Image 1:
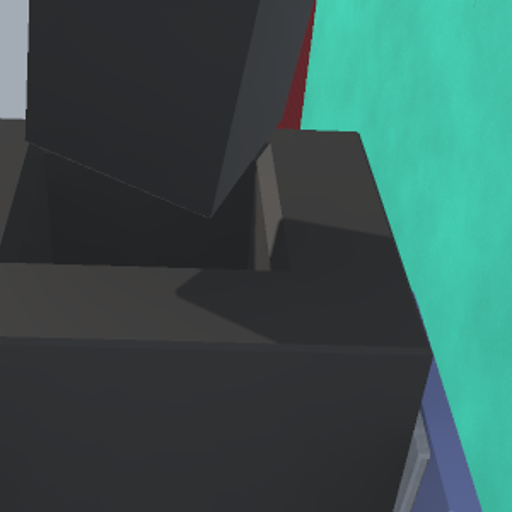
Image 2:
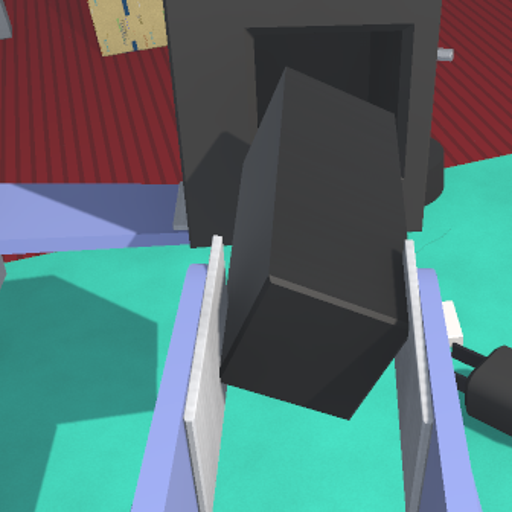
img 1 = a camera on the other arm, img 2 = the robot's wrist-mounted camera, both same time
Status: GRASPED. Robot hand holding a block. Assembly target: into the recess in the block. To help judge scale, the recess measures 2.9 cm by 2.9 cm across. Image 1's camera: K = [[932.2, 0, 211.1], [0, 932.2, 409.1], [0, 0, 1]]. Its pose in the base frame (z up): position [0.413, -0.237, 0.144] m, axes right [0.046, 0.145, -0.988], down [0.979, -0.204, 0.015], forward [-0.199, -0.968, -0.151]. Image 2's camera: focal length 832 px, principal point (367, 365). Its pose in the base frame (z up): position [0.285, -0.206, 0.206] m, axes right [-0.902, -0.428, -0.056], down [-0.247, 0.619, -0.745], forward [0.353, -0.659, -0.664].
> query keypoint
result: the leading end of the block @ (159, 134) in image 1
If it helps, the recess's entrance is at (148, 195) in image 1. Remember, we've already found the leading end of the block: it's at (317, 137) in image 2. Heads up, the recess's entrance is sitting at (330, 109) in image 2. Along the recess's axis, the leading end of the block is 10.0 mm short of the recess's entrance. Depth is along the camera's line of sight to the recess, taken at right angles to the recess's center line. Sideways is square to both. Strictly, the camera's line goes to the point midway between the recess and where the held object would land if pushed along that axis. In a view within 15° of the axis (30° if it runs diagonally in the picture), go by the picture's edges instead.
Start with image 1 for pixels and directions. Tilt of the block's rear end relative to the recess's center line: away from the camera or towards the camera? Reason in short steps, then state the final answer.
If it were straight, the block would be seen about 66° from end-on
It's seen about 56° from end-on
Its rear end leans 66 - 56 = 10° towards the camera, so its tip points away from the camera
=> Towards

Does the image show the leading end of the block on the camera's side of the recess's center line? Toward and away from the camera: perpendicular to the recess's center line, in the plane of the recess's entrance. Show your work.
Image 1: tip at (159, 134), recess at (148, 195)
Image 2: tip at (317, 137), recess at (330, 109)
Let g be the gap along the axis, d the offset away from image 1's camera, and s the offset to the right in image 1
s ≈ 1.2 mm
In image 1 it looks 6.8 mm out along the axis: 0.88 g + 0.47 d = 6.8
In image 2 it looks -4.4 mm across the axis (right is positive): 0.92 d - 0.39 s = -4.4
Solving: g = 10.0 mm, d = -4.3 mm
=> Yes

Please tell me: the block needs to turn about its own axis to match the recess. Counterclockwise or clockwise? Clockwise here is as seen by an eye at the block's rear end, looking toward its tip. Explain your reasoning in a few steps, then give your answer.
Across its tip, its midline runs from (78, 100) to (242, 168)
Matched to the recess, that would run from (67, 120) to (248, 147)
So it's rolled about 23° clockwise
=> Counterclockwise

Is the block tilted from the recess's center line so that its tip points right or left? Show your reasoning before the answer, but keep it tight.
Tip at (159, 134)
10 mm back along its center line: (172, 53)
If it were straight, that would be at (160, 45)
The difference has a component of 11.5 px right
At about 9.46 px/mm, that's 11.5 / 9.46 = 1.2 mm
Its rear end leans asin(1.2 / 10) = 7° that way, so its tip points left
=> Left

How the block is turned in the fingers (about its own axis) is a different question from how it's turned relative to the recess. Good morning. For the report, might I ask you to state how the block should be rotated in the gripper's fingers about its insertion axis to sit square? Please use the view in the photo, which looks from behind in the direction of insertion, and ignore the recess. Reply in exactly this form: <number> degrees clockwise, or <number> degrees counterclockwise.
23 degrees counterclockwise
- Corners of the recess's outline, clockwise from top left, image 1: (43, 140), (257, 148), (273, 261), (14, 253)
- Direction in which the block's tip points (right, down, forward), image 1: [-0.18, 0.62, 0.76]
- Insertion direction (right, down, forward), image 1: [-0.05, 0.76, 0.65]
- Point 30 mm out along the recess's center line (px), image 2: (360, 175)
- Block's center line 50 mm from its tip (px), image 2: (313, 312)
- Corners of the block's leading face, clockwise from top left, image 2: (287, 68), (389, 113), (343, 197), (247, 160)
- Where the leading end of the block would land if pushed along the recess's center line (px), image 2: (309, 117)
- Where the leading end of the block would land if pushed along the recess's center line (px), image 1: (158, 213)

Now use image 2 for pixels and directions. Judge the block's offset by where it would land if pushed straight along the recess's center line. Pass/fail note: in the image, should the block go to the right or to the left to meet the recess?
To the right

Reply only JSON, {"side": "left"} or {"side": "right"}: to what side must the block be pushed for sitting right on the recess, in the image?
{"side": "right"}
